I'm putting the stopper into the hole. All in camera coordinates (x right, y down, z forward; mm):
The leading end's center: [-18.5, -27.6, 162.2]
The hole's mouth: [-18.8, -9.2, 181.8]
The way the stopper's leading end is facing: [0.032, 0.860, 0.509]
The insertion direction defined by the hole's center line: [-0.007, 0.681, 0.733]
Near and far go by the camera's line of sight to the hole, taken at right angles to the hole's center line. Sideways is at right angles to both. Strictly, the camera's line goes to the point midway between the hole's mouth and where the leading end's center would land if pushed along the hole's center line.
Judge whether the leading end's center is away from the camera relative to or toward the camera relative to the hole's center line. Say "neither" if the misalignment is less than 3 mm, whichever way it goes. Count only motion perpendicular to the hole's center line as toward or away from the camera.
neither

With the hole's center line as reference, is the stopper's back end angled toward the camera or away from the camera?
away

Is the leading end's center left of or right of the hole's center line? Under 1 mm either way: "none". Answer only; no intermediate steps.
none
